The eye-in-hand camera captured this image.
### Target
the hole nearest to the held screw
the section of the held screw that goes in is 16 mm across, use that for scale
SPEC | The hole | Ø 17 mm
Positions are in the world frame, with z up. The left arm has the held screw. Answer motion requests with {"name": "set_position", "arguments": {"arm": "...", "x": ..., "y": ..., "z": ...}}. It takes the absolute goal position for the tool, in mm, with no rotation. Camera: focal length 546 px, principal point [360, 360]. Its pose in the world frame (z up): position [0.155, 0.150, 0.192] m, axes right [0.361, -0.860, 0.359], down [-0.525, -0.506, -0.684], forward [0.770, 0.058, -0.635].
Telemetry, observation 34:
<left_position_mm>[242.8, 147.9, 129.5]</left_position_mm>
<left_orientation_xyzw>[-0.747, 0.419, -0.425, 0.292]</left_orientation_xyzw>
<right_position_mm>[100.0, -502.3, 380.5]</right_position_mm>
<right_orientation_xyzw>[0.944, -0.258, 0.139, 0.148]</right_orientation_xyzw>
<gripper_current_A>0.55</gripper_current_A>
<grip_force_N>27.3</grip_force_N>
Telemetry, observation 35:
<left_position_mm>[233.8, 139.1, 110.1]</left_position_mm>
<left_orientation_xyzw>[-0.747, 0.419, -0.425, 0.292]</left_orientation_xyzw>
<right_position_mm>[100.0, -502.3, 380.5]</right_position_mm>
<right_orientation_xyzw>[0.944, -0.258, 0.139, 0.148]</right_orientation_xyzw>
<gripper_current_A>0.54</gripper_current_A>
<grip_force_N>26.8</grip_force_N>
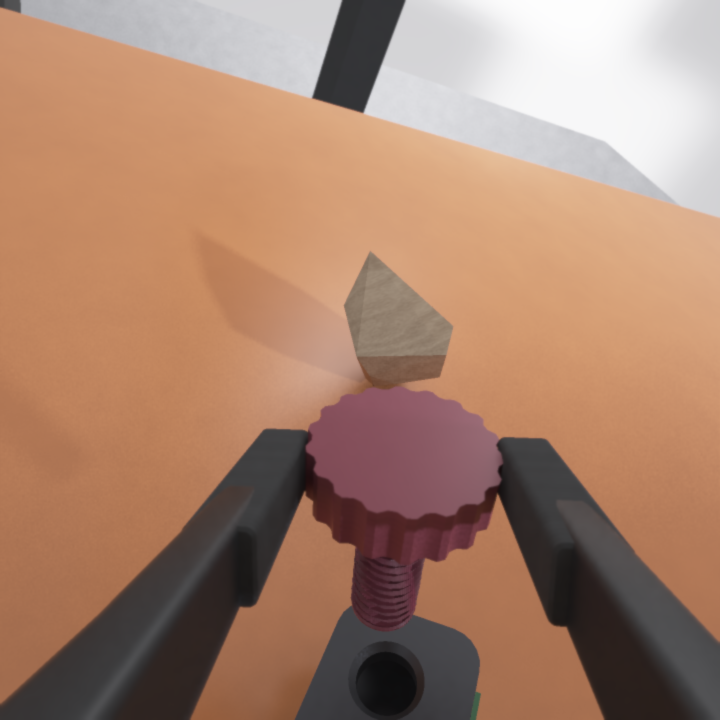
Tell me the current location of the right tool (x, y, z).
[100.0, -502.3, 380.5]
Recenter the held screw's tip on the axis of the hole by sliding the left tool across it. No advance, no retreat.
{"name": "set_position", "arguments": {"arm": "left", "x": 232.8, "y": 137.9, "z": 110.6}}
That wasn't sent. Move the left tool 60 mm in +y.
{"name": "set_position", "arguments": {"arm": "left", "x": 233.8, "y": 199.1, "z": 110.1}}
